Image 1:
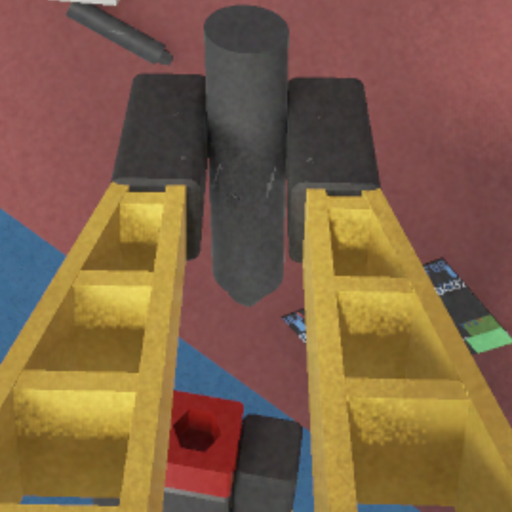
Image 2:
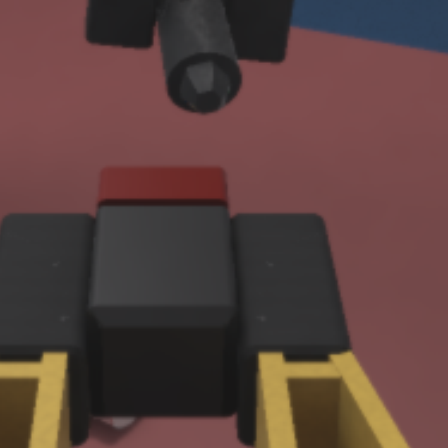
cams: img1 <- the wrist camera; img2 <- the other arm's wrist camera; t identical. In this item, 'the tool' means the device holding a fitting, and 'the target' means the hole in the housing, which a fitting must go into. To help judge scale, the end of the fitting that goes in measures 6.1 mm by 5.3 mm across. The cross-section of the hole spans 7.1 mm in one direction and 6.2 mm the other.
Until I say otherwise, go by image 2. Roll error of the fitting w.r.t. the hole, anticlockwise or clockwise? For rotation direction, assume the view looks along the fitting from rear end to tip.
clockwise
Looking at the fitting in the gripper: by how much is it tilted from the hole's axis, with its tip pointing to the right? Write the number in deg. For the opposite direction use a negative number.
4
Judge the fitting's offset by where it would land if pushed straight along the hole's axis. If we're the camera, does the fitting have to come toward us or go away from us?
toward us
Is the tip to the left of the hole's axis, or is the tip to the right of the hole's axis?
right
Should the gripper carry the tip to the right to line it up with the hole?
no
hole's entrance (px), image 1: (197, 430)
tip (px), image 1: (248, 296)
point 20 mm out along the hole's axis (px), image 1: (202, 342)
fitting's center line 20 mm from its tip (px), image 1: (247, 188)
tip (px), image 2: (208, 102)
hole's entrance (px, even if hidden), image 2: (162, 217)
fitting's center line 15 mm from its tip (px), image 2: (196, 48)
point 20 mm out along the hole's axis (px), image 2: (162, 123)
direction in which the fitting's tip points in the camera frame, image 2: [0.07, 0.42, -0.90]
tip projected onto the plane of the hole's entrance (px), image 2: (217, 231)
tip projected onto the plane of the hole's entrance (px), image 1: (235, 426)
